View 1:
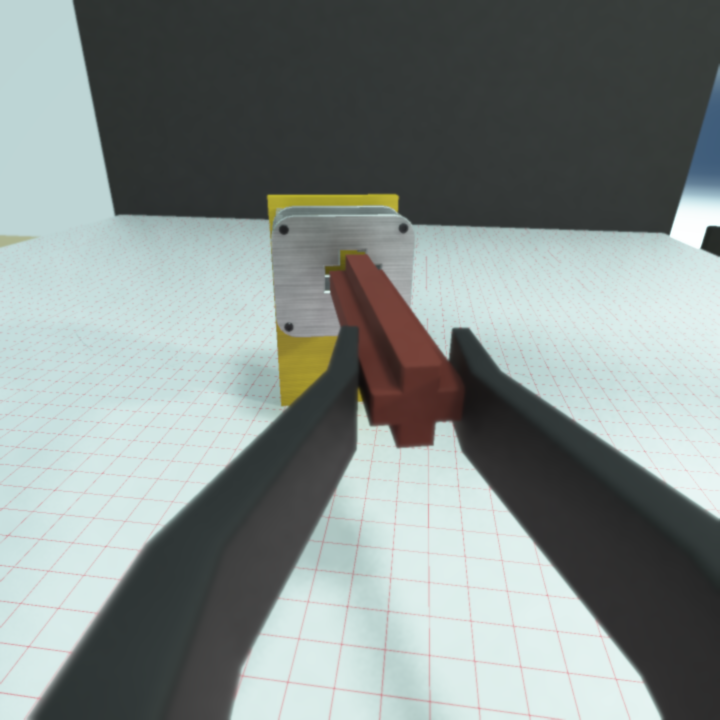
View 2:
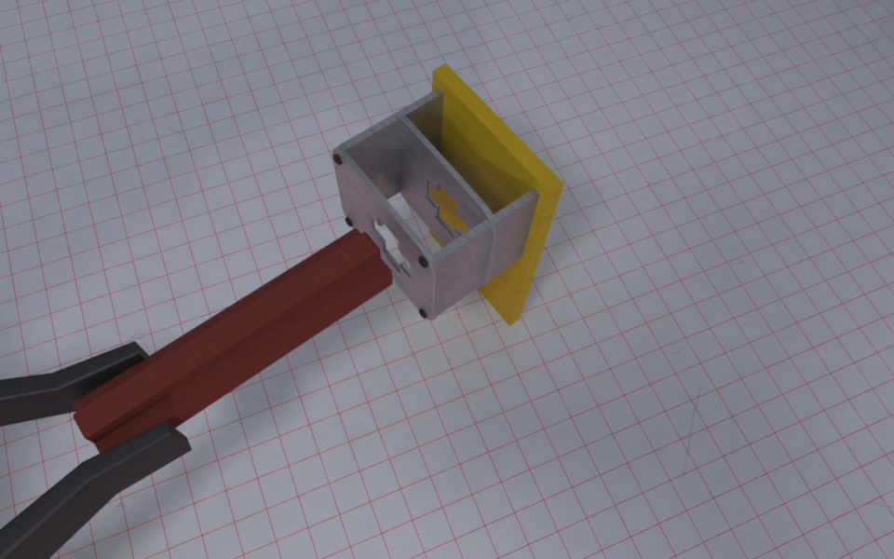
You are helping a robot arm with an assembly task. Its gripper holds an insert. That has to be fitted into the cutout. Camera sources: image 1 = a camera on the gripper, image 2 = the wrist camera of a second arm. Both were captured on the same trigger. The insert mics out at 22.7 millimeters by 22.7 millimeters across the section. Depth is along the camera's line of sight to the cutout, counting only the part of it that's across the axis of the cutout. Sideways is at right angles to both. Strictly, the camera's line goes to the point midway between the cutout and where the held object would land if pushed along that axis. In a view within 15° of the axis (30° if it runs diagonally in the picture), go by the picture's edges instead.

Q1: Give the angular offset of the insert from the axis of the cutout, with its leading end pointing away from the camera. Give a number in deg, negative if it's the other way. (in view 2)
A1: 0
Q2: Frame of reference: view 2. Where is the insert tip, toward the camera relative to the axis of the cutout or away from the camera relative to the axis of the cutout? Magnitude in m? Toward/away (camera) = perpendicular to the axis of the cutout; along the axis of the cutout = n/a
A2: Toward, 0.0009 m
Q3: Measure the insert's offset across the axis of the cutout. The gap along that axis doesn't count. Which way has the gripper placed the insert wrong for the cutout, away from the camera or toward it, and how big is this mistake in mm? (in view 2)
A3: Toward the camera, 0.9 mm.
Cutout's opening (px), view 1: (352, 278)
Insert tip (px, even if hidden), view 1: (355, 280)
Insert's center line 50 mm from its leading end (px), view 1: (375, 320)
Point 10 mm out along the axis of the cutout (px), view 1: (355, 284)
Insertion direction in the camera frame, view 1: [-0.13, -0.44, 0.89]
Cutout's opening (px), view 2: (389, 246)
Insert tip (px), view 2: (375, 255)
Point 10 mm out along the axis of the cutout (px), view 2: (366, 260)
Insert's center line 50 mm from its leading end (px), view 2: (255, 332)
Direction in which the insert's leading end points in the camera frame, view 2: [0.79, -0.54, 0.29]
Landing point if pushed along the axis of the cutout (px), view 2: (389, 245)
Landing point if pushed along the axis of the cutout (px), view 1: (353, 276)
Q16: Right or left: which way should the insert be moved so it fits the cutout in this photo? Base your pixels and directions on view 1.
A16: left
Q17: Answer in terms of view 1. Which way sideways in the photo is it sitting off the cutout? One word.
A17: right
